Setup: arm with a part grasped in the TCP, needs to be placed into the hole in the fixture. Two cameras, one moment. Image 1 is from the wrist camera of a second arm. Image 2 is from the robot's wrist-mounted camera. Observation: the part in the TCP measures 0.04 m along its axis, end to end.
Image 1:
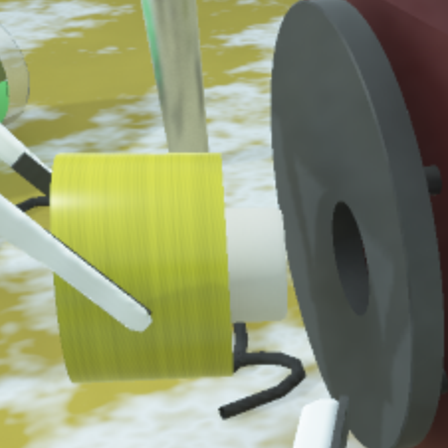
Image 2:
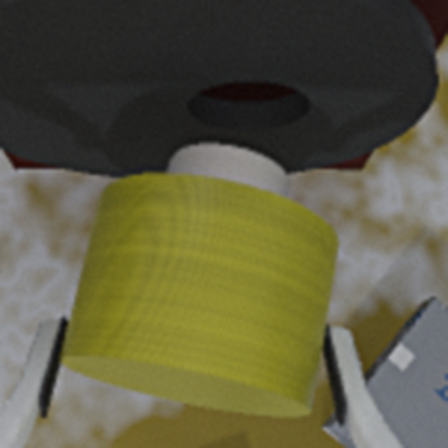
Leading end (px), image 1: x=283, y=264
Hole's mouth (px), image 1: x=350, y=259
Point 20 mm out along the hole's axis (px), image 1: x=248, y=276
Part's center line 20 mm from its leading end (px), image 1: x=176, y=267
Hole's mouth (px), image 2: x=249, y=107
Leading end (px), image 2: x=230, y=170
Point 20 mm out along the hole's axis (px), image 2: x=250, y=211
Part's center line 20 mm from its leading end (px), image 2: x=208, y=276
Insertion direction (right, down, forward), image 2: [0.00, -0.99, 0.13]
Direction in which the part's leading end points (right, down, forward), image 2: [0.19, -0.96, 0.20]
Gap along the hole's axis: 12.4 mm
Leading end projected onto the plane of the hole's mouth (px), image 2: x=229, y=107
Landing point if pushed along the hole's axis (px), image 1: x=344, y=253

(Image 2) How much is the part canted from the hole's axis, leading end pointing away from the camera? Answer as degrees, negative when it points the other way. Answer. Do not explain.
5

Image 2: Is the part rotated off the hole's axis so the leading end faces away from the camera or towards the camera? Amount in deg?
5° away

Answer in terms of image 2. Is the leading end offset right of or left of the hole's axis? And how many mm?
3.5 mm left

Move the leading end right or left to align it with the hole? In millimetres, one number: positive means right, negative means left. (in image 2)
3.5

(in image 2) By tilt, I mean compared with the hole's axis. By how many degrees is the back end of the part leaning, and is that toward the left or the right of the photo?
11°, toward the left.

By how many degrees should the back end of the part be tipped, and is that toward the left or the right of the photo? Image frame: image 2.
11°, toward the right.

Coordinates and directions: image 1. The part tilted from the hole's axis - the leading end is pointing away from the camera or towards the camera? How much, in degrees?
9° towards
